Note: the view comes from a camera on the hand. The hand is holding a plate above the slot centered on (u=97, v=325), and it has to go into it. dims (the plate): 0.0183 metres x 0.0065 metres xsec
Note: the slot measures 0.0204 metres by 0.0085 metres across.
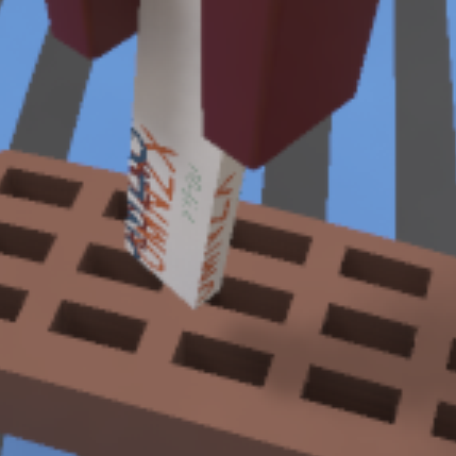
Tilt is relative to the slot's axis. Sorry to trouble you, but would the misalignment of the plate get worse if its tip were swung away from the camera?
Yes
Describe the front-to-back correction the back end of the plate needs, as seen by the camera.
Leaning away from the camera
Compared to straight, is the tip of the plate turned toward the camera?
No
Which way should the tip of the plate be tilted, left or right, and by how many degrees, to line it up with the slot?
Right, 6 degrees
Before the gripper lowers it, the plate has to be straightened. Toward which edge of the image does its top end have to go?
Left
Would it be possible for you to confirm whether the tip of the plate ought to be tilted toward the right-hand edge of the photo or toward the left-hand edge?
It ought to be tilted toward the right-hand edge.
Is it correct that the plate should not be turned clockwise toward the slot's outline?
Yes
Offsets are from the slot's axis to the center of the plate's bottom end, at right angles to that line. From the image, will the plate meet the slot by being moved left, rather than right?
Yes
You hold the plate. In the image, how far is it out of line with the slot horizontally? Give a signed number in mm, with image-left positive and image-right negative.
-16 mm
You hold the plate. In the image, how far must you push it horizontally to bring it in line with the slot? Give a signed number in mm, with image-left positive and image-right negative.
+16 mm
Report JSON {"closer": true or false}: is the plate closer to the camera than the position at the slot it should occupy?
{"closer": true}
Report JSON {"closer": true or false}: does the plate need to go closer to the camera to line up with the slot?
{"closer": false}
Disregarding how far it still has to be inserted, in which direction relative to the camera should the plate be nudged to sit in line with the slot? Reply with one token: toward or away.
away
